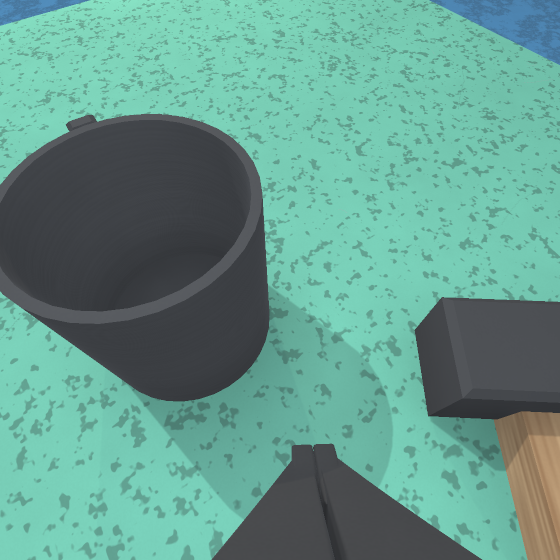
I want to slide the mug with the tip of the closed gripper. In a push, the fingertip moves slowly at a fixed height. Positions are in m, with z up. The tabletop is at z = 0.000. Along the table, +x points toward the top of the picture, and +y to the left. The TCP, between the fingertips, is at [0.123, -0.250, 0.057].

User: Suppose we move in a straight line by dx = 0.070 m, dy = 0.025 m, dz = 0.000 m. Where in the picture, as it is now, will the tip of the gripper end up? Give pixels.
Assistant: [242, 258]

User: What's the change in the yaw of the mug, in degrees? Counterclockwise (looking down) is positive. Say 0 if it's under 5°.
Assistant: 16

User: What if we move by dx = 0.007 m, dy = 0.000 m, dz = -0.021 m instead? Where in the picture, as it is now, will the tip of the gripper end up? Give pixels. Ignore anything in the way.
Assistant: [307, 438]

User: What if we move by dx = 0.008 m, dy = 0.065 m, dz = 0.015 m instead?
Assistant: [76, 418]

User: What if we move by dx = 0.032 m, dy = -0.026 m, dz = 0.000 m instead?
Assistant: [383, 352]

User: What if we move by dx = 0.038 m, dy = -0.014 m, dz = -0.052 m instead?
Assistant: [330, 376]

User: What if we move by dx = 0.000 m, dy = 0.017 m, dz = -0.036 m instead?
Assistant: [259, 463]

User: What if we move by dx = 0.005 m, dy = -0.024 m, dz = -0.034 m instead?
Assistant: [368, 448]

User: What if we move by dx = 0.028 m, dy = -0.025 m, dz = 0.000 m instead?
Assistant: [383, 364]

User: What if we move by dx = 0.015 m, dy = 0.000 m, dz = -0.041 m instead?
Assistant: [303, 424]
